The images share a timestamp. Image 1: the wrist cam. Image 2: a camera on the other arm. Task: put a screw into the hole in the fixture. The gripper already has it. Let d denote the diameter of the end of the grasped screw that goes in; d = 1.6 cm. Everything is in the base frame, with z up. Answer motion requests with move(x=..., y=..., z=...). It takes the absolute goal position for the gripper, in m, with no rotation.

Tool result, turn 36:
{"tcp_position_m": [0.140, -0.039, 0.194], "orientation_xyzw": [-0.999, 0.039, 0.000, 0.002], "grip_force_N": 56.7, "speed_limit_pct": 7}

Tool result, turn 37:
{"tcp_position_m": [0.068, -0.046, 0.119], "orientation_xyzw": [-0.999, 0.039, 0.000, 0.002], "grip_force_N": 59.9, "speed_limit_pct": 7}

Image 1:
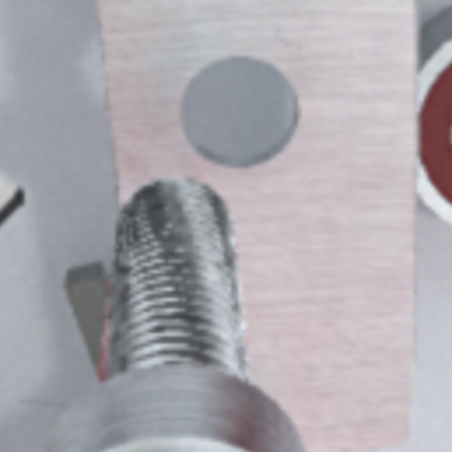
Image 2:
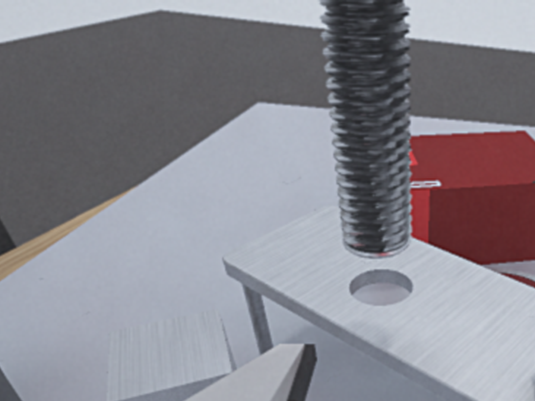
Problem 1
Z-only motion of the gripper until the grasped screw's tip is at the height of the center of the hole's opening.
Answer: move(x=0.068, y=-0.046, z=0.098)

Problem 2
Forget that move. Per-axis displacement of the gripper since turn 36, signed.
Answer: [-0.072, -0.007, -0.075]

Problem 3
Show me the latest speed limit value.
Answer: 7%
